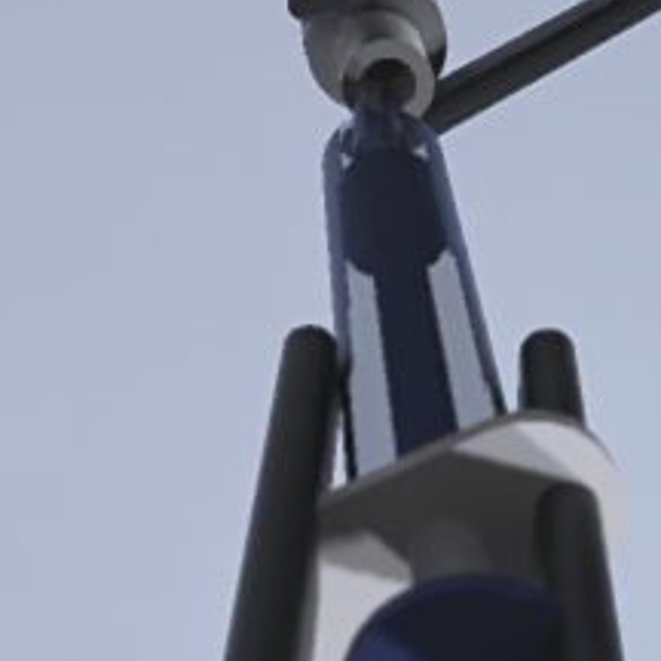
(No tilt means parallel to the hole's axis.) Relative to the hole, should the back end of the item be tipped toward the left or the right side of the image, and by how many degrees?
Toward the right side, 2 degrees
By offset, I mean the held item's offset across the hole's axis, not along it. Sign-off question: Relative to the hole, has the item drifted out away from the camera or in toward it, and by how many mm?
Out away from the camera, 2 mm
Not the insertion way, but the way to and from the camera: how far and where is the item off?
2 mm too far from the camera
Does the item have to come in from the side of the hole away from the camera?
Yes
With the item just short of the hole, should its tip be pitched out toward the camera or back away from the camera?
Back away from the camera
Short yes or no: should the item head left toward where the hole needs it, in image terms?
No
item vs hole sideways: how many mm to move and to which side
2 mm, right
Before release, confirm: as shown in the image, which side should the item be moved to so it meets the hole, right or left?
Right
